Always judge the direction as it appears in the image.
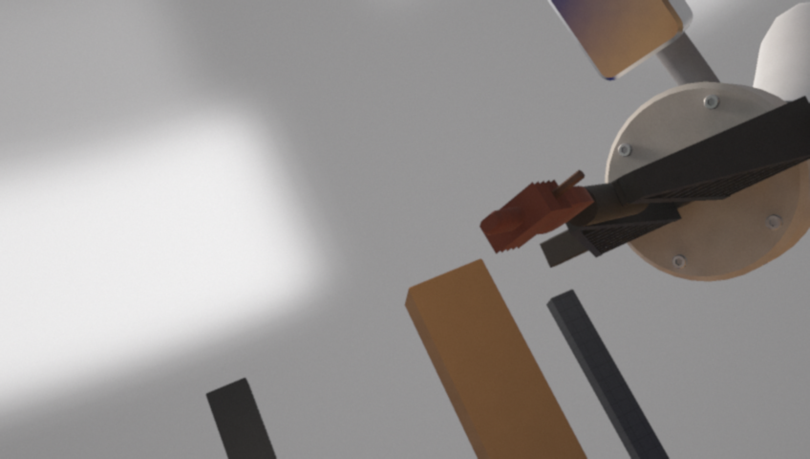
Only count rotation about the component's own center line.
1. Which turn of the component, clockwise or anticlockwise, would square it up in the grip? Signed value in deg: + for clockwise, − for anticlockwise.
9
